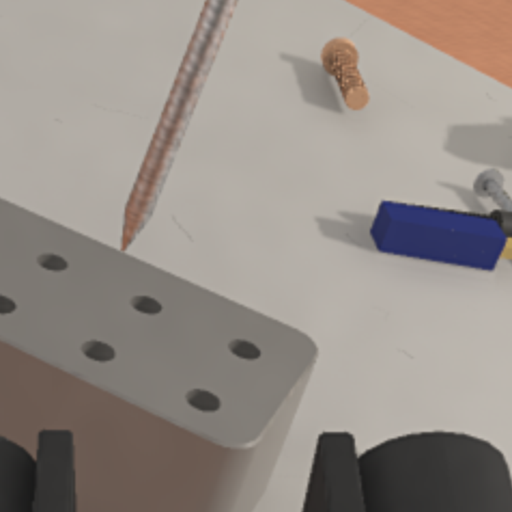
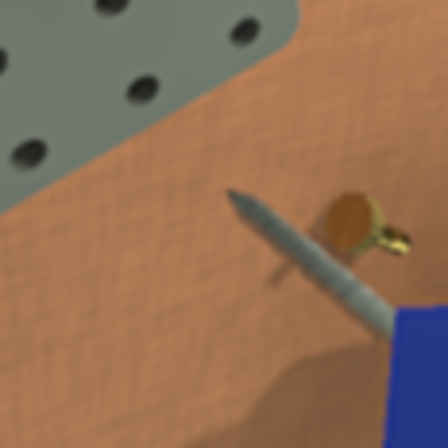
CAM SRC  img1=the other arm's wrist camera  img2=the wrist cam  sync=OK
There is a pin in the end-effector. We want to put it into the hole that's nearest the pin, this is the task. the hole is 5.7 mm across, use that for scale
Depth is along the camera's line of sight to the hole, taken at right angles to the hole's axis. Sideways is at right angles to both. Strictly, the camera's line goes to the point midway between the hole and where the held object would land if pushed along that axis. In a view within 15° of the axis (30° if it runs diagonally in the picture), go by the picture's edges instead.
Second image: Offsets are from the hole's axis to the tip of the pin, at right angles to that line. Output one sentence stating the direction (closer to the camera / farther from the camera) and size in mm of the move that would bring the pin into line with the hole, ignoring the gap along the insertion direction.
Move it 5 mm closer to the camera.
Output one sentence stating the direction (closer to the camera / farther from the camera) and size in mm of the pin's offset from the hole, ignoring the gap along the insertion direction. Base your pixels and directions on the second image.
The pin is 5 mm farther from the camera.
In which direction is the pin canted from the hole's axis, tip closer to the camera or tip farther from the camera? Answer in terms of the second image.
Farther
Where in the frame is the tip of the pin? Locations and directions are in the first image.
x=122, y=250
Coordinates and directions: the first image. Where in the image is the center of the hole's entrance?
x=98, y=350
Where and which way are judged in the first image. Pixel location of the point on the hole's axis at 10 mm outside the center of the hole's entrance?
x=111, y=299
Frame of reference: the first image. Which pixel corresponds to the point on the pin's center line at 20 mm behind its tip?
x=173, y=123
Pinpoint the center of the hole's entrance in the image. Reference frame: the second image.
x=142, y=90
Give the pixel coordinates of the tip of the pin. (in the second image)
x=227, y=190
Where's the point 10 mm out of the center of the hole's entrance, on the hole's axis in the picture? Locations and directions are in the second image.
x=173, y=127
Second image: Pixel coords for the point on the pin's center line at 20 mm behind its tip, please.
x=303, y=255
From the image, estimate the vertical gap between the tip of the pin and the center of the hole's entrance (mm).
22
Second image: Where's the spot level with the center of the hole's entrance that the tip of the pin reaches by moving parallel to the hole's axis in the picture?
x=158, y=108
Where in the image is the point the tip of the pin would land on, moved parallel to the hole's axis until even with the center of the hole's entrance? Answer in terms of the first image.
x=92, y=368
